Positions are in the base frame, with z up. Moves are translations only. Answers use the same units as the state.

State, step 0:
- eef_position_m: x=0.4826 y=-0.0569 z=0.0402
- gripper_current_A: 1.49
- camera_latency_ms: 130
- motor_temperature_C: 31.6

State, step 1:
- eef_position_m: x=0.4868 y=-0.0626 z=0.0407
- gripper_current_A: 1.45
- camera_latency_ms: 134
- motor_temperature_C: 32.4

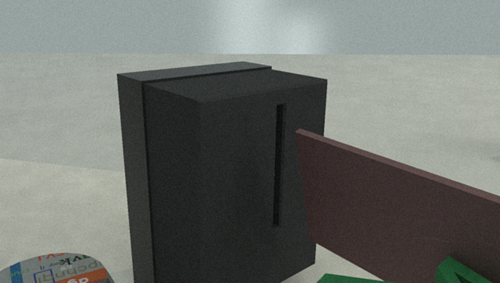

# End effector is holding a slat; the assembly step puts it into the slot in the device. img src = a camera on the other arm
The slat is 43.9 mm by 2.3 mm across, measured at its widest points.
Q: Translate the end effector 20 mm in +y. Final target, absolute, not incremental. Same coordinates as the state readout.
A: x=0.4868 y=-0.0426 z=0.0407
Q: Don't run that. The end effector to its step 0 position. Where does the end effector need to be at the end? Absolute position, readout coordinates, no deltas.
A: x=0.4826 y=-0.0569 z=0.0402
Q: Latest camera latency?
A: 134 ms
